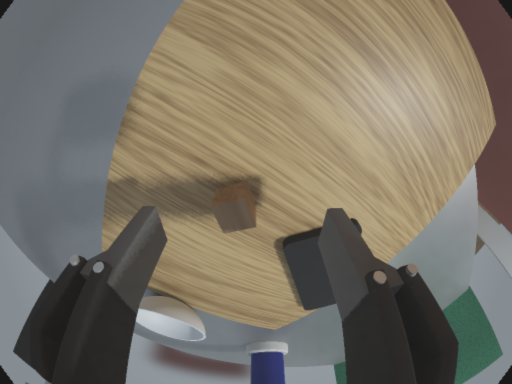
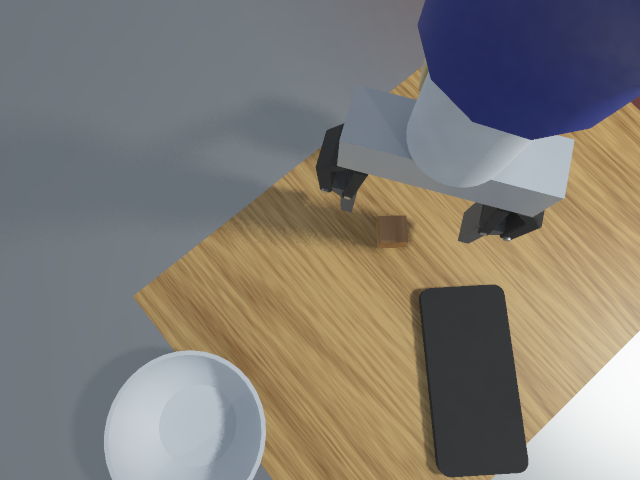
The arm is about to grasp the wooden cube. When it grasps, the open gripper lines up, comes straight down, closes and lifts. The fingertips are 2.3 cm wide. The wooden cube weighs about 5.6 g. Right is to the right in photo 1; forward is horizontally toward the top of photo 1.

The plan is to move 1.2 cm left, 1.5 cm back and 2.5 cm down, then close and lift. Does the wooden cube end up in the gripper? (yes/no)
yes

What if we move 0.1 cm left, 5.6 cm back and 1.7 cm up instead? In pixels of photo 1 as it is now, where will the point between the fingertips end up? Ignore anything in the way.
(241, 312)

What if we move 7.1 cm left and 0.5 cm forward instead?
(113, 214)
